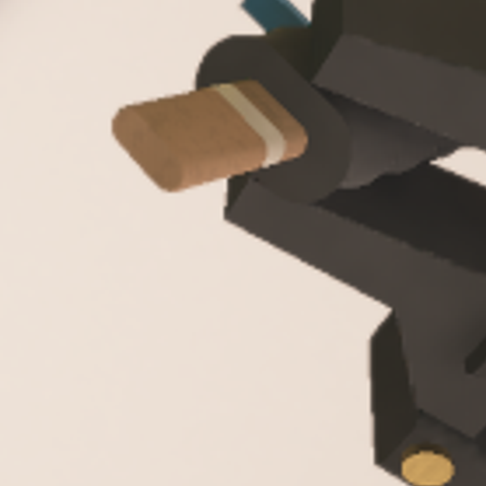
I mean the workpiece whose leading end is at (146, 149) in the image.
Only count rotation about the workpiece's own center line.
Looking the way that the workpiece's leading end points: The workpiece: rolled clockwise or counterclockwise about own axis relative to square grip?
counterclockwise
